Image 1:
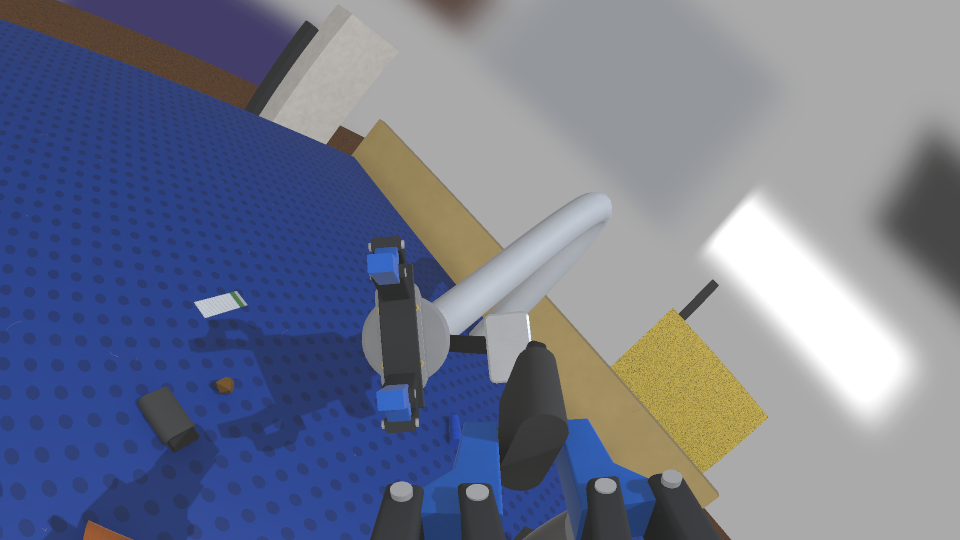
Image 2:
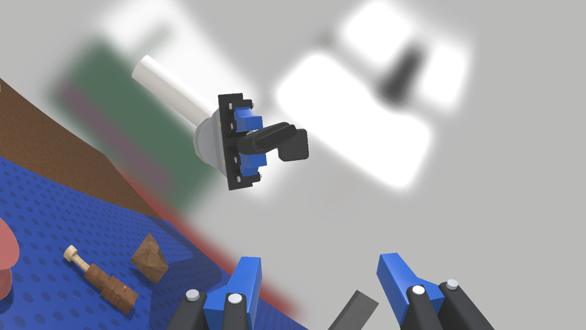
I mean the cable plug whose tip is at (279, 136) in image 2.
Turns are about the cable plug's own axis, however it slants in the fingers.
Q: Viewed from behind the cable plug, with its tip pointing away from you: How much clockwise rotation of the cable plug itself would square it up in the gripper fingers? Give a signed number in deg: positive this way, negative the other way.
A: -17

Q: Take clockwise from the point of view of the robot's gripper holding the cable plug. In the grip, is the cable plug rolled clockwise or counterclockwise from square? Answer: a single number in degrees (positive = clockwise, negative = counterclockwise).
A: 17

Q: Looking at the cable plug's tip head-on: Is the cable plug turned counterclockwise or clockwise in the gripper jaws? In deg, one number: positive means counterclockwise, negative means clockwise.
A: 17

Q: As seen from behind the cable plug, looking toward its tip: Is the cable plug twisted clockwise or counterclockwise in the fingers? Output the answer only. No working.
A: clockwise

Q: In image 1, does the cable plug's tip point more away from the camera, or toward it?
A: away
